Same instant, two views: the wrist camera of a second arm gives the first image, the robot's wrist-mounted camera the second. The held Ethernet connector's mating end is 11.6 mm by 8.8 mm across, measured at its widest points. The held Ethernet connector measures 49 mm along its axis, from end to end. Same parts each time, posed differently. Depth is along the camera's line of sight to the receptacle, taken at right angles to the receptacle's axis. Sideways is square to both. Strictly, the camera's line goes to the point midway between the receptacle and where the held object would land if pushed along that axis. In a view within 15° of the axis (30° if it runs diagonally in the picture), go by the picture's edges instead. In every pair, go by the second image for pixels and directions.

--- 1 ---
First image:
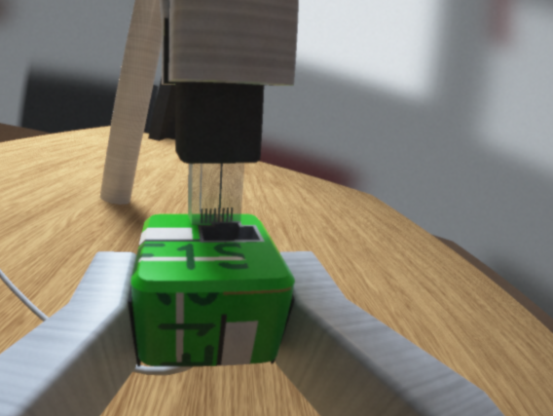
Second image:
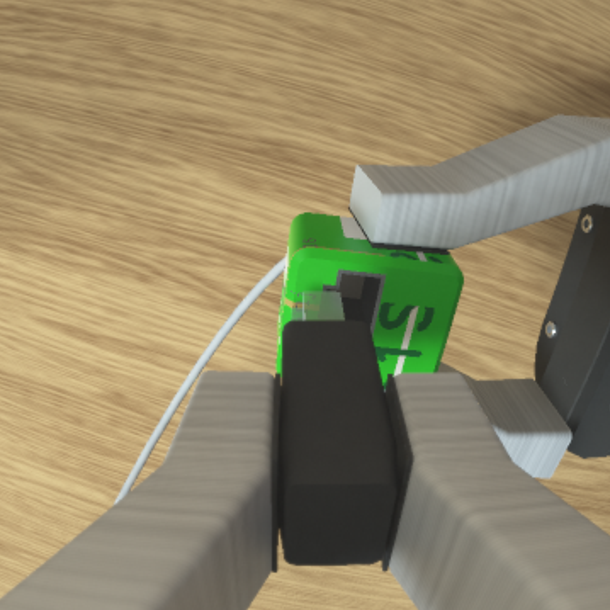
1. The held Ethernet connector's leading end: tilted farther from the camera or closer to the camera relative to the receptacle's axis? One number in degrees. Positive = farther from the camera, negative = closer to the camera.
0
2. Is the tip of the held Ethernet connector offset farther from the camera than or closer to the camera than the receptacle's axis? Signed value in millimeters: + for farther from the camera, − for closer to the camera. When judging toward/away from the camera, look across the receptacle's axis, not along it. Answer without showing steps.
1.2
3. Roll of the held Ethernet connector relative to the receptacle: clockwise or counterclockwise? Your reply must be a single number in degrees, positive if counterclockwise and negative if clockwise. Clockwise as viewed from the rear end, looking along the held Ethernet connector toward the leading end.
6
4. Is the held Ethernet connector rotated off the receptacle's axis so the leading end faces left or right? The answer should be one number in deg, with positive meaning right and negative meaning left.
0
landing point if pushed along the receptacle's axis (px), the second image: [320, 316]

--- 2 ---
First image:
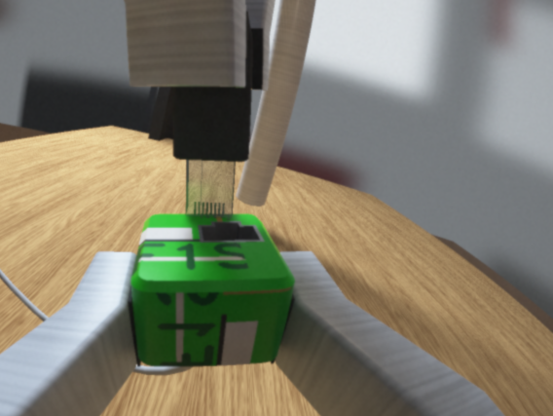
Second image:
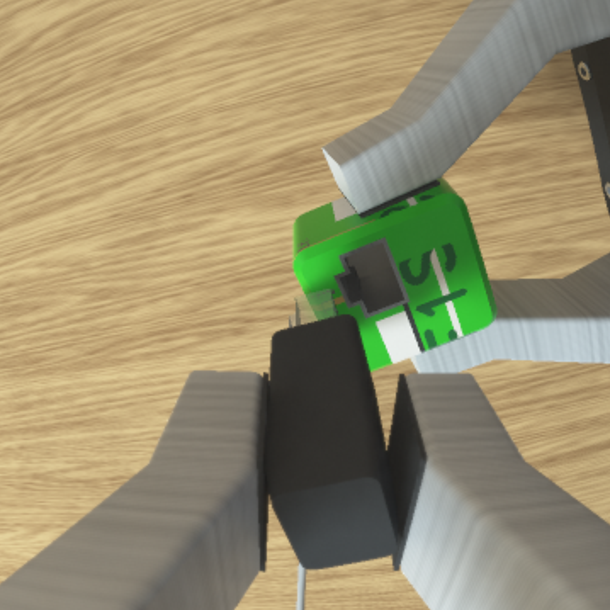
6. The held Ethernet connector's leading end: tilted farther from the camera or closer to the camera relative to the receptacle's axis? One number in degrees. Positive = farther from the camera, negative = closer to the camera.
0
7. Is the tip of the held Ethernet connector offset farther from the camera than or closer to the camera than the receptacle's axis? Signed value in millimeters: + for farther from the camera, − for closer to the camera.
5.9
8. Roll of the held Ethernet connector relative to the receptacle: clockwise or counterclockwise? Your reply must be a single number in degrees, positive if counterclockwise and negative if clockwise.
-8
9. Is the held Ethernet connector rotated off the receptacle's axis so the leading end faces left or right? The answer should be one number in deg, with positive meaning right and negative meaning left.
0
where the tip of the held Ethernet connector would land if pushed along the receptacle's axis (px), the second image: [320, 318]

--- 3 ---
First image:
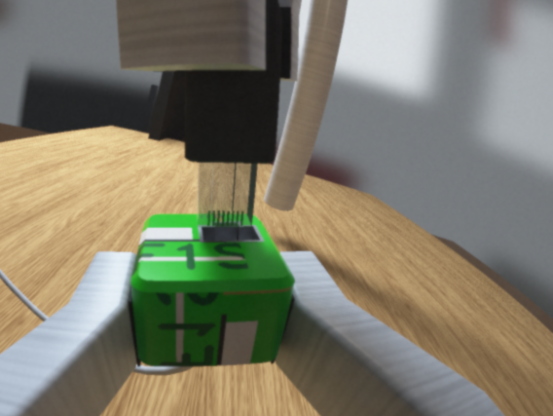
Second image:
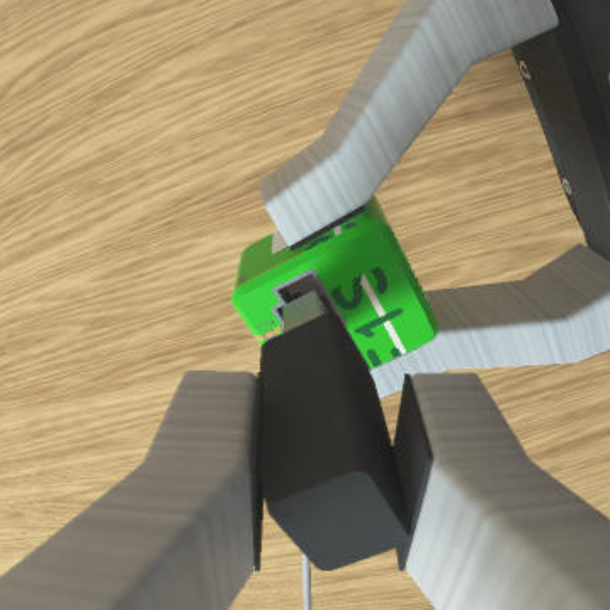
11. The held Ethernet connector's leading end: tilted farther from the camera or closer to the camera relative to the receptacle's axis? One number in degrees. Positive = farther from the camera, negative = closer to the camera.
1
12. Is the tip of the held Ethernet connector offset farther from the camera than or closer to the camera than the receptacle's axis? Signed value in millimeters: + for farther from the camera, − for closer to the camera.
1.6
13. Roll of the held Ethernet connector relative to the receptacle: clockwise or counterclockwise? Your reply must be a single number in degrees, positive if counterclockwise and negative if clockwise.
-2
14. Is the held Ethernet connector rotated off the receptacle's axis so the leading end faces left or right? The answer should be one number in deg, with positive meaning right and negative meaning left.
-2
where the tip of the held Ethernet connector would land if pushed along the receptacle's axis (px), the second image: [312, 314]

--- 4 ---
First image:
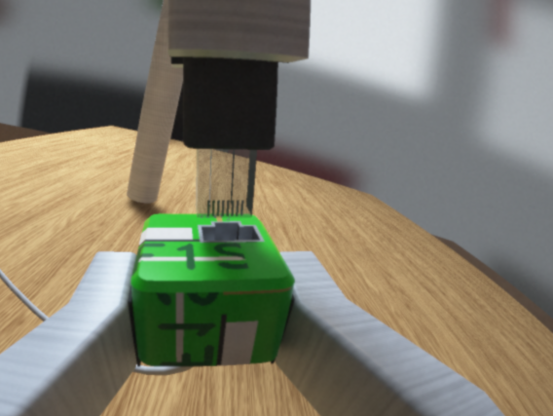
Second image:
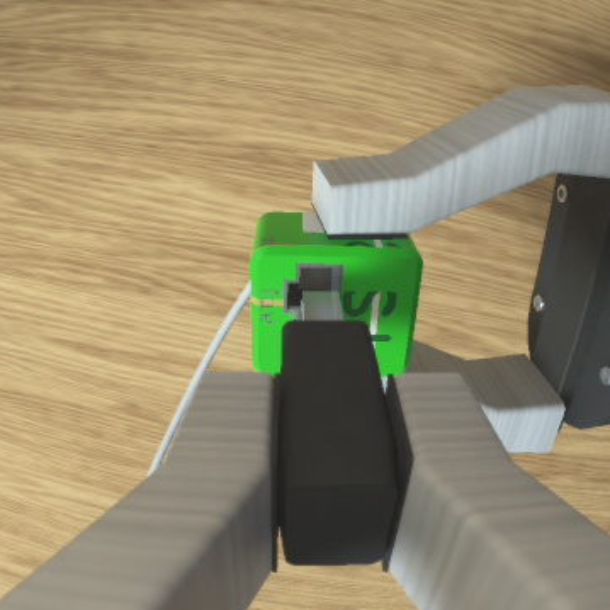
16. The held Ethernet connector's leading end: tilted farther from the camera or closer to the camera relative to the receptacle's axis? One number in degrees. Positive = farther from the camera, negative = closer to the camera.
0
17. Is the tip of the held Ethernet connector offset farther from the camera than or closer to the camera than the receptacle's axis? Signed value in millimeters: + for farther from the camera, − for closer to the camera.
1.9
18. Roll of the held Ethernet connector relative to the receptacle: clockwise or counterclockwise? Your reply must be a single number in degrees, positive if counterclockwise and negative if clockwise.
0
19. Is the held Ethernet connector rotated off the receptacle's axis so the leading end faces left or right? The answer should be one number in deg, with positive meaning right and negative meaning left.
0
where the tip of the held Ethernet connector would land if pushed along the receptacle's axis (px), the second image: [318, 305]

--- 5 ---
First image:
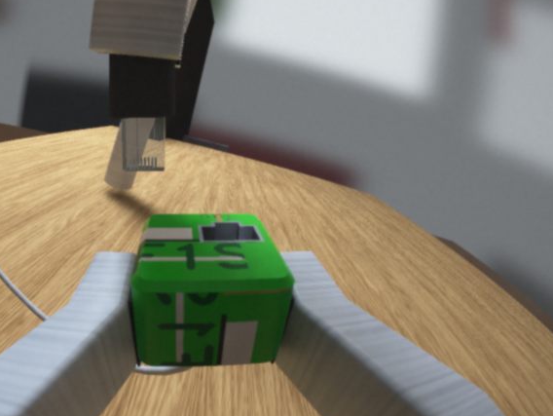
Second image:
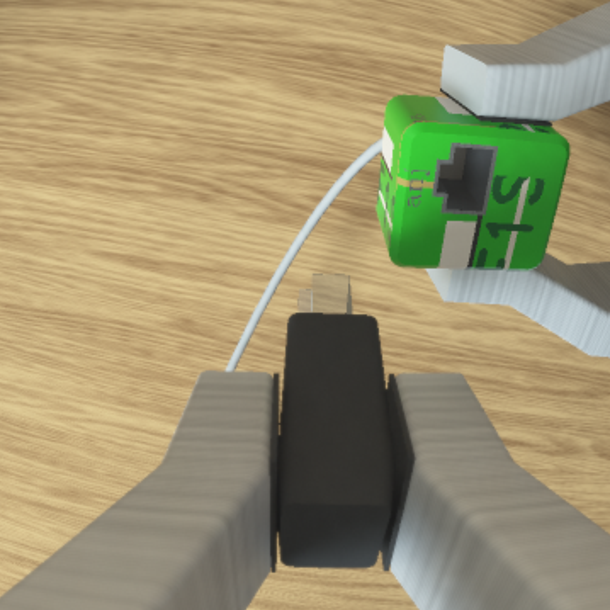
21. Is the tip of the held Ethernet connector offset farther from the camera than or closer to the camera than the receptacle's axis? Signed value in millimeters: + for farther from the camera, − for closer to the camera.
9.9
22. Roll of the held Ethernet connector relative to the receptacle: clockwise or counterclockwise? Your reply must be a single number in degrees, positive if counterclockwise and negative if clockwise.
0
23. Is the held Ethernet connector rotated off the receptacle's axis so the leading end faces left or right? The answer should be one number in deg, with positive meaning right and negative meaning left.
2
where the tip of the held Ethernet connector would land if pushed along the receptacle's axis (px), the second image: [326, 275]

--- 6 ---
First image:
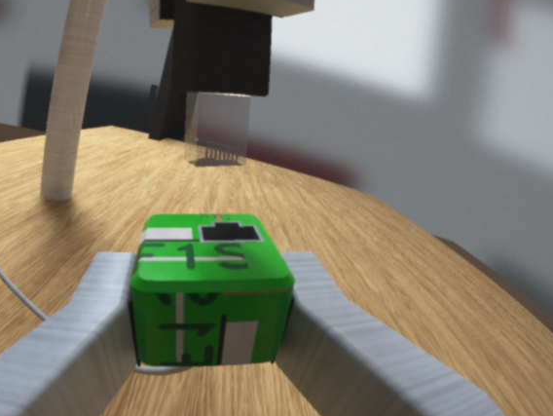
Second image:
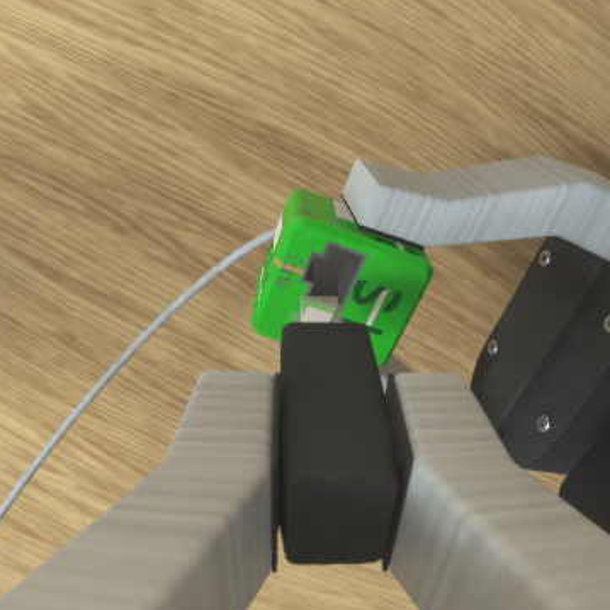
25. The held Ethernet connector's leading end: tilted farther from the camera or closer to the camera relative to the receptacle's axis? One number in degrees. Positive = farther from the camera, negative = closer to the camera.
2
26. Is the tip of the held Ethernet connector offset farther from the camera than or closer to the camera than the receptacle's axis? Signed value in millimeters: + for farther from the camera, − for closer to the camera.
1.8
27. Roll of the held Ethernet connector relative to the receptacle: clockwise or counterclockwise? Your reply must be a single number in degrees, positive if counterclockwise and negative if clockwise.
19
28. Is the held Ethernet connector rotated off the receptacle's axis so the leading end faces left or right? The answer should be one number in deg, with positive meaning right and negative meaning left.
-1
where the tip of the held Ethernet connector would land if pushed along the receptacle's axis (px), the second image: [315, 287]
